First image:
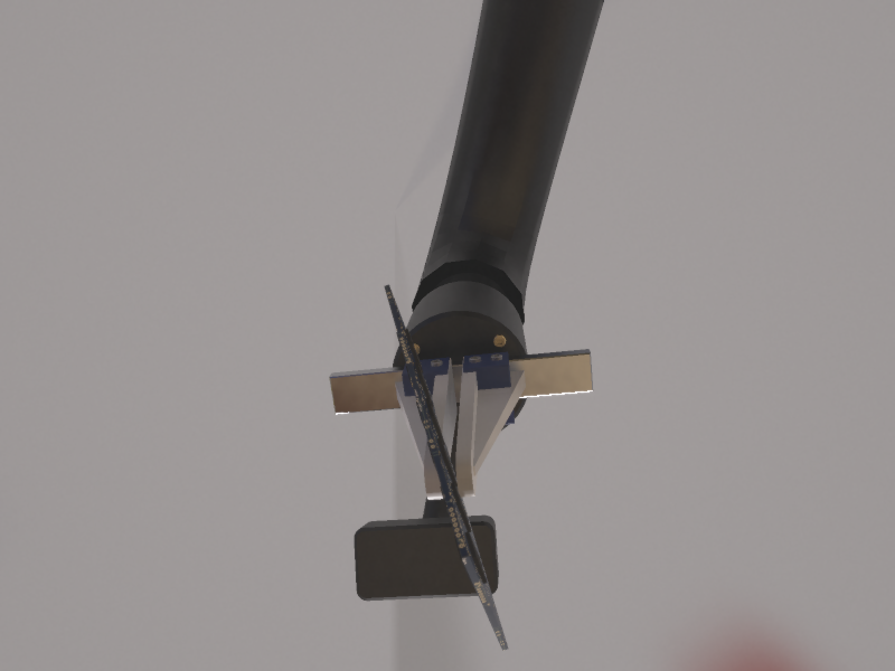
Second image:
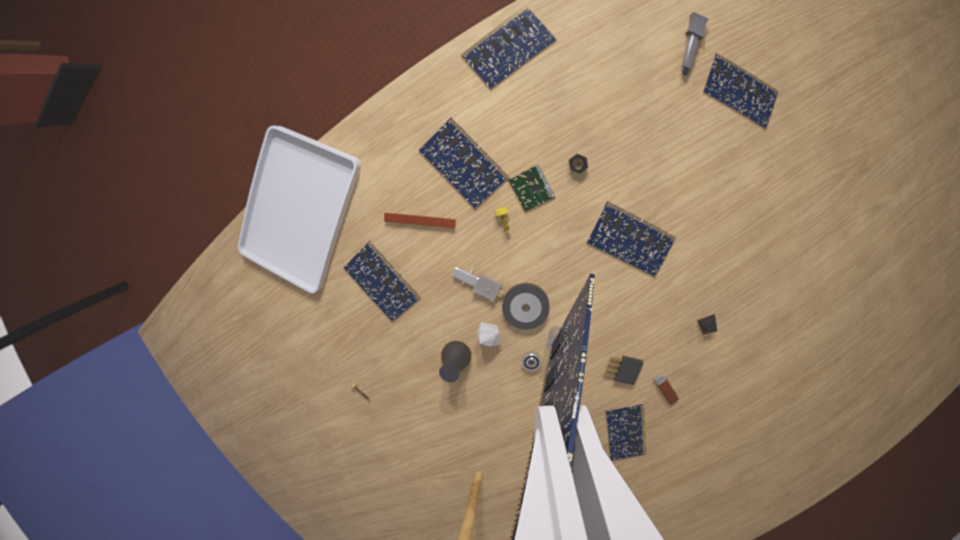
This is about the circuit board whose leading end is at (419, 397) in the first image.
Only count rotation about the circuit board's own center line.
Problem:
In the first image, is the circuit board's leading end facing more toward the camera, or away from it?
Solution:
toward
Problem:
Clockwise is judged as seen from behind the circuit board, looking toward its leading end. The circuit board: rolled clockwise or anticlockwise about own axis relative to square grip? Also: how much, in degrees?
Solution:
clockwise, 13 degrees
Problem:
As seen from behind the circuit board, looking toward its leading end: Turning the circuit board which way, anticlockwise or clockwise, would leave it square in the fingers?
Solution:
anticlockwise
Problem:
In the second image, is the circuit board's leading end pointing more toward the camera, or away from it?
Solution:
away
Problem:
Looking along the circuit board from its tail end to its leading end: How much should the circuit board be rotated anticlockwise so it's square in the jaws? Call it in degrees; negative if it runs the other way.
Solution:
13
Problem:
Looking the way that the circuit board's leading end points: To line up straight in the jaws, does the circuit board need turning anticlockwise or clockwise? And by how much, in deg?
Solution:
anticlockwise, 13 degrees
